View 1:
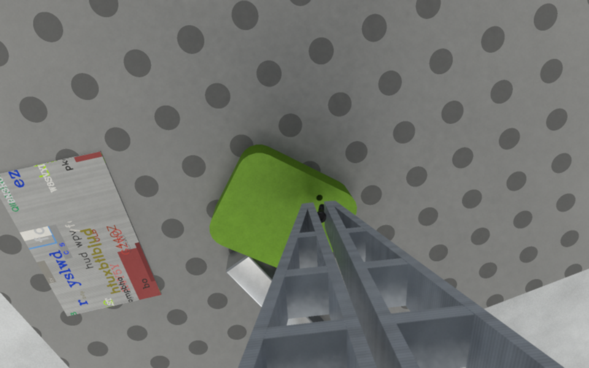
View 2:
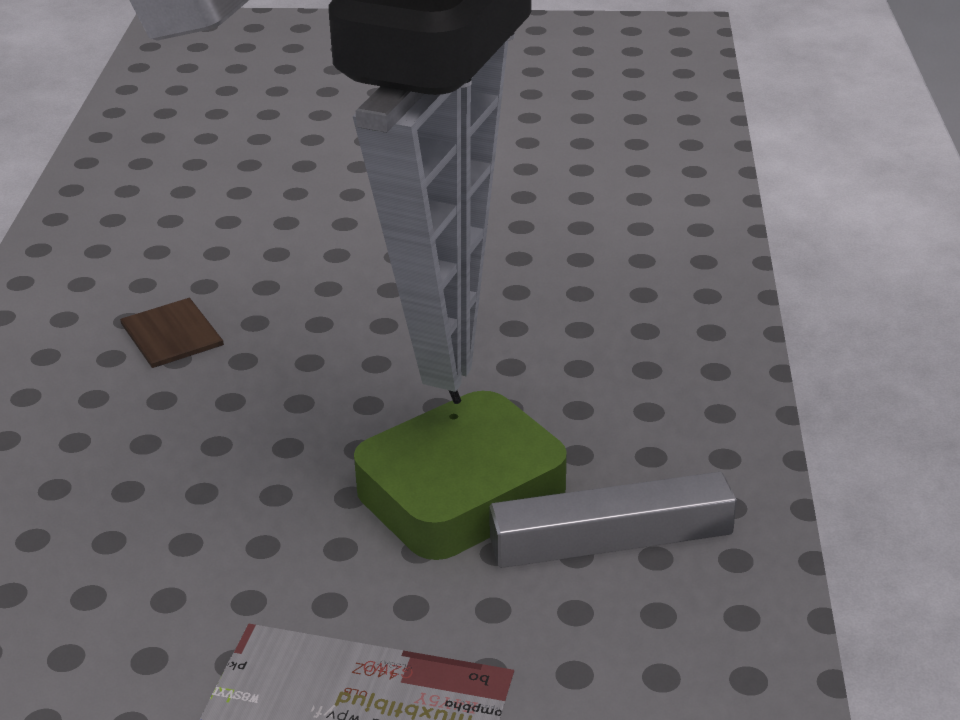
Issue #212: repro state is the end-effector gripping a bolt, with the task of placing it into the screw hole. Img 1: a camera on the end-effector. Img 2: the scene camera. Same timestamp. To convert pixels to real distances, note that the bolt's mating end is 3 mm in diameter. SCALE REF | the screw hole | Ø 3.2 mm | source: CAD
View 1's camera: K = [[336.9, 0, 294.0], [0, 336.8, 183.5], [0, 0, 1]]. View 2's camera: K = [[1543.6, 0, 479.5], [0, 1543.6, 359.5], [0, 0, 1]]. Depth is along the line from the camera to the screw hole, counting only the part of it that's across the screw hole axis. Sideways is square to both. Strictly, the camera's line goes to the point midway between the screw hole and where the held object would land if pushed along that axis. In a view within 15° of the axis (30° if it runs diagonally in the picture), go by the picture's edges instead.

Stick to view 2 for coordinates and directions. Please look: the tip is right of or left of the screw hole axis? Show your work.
Tip at (457, 401), screw hole at (453, 416)
Gap along the axis ≈ 7.1 mm
Pushed straight in, it lands at (457, 417)
Its miss has a component of 4.2 px right
Scale that way ≈ 2.84 px/mm
Offset = 4.2 / 2.84 = 1.5 mm
So: Right

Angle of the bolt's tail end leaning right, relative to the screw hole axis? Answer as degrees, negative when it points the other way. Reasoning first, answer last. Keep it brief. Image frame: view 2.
Tip at (457, 401)
10 mm back along its center line: (449, 381)
If it were straight, that would be at (456, 378)
The difference has a component of 7.4 px left
At about 2.9 px/mm, that's 7.4 / 2.9 = 2.6 mm
Its tail end leans asin(2.6 / 10) = 15° that way, so its tip points right
So: -15

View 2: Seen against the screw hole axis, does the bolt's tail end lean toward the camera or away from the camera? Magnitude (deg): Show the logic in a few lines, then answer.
If it were straight, the bolt would be seen about 53° from end-on
It's seen about 48° from end-on
Its tail end leans 53 - 48 = 5° toward the camera, so its tip points away from the camera
So: 5 deg toward
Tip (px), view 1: (322, 206)
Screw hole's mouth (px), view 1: (319, 197)
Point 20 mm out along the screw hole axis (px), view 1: (327, 215)
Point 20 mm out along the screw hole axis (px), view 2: (452, 370)
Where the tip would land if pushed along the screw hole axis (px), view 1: (319, 200)

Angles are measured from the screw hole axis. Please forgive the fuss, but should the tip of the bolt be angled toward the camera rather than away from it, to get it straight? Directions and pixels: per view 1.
Yes
